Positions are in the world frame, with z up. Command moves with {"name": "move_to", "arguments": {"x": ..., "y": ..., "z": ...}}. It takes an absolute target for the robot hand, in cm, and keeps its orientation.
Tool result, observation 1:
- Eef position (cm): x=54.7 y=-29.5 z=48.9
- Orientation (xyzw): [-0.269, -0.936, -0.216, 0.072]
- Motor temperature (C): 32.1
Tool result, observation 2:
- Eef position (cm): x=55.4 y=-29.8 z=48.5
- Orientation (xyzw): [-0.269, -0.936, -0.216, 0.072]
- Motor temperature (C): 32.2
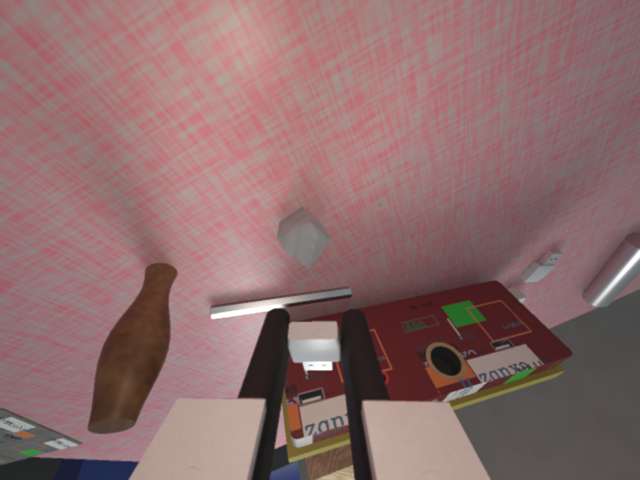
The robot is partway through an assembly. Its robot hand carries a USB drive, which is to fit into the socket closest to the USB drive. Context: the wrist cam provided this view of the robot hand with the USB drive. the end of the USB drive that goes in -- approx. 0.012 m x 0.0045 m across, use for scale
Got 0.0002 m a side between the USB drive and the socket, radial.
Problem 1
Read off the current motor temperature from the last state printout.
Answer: 32.2 C

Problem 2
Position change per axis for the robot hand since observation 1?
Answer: x=0.7 y=-0.3 z=-0.4

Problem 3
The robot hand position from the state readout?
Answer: x=55.4 y=-29.8 z=48.5
